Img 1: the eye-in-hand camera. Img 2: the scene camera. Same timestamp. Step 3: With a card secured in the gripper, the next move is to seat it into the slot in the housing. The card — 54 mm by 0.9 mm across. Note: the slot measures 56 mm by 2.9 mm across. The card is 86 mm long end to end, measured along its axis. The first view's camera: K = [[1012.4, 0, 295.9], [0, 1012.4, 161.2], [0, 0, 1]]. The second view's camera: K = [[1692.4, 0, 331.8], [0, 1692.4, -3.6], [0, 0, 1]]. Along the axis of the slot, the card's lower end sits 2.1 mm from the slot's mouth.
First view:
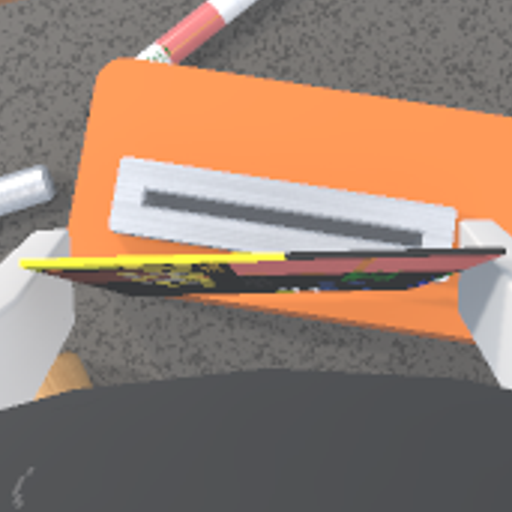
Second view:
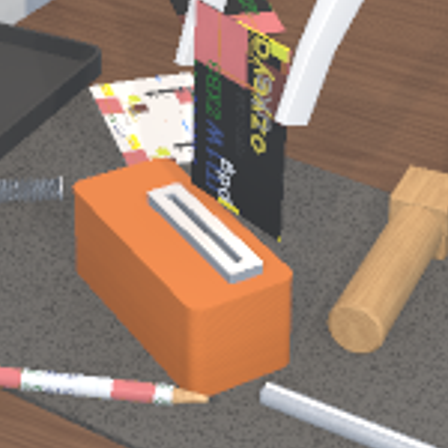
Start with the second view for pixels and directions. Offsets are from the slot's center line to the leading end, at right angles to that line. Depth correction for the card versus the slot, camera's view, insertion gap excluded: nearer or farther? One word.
nearer
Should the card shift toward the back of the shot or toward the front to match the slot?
Toward the front
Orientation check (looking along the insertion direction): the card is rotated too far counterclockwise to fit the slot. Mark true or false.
True
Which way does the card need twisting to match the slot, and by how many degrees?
Clockwise, 10.1°
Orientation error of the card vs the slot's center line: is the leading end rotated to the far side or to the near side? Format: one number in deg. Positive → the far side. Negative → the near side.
1.4
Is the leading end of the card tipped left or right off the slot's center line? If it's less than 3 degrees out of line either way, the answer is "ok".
ok
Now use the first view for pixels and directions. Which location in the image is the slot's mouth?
(284, 218)
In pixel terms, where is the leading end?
(272, 290)
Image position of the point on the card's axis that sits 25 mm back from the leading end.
(271, 284)
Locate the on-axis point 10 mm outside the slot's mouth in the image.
(285, 212)
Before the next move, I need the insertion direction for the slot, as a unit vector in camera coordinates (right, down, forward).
[-0.04, 0.17, 0.98]
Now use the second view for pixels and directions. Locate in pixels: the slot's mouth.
(203, 226)
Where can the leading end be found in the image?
(235, 211)
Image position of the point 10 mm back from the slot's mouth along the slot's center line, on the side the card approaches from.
(203, 205)
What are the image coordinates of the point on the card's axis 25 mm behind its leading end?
(236, 159)
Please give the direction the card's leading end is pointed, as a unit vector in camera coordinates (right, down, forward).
[-0.06, 0.89, 0.45]
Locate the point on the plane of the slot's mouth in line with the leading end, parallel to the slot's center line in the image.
(234, 216)
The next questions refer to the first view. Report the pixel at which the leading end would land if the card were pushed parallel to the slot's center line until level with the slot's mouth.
(272, 291)
